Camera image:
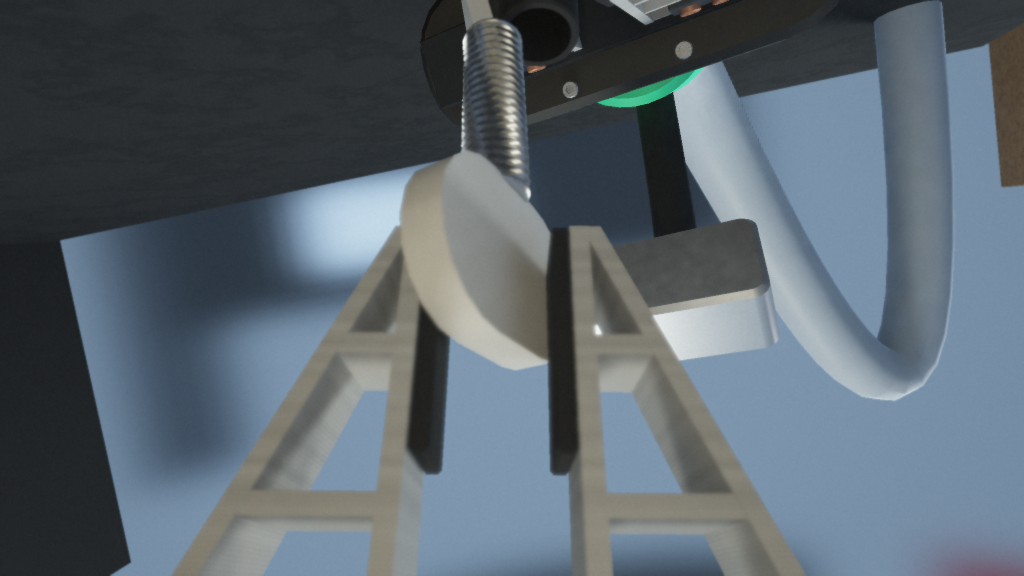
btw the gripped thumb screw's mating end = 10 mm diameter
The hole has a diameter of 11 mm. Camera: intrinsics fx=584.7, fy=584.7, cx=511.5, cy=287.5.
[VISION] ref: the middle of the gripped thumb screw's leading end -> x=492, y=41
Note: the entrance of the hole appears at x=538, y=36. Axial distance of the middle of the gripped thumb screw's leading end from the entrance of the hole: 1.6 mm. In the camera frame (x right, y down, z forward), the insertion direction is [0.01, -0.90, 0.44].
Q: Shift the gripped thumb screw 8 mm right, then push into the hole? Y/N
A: No. Tilt the gripped thumb screw's rear end 2.3° left, pivoting on its tip. Then make that move, and guide it straight in.
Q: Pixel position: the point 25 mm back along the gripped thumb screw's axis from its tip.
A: x=495, y=161
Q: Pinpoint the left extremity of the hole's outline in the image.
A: x=505, y=36
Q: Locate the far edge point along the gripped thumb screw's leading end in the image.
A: x=493, y=64
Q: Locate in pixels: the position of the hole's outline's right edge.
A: x=571, y=36
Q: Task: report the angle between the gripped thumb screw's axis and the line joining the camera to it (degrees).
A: 40.3
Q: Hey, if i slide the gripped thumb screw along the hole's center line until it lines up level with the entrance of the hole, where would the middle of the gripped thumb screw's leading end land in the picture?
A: x=492, y=35
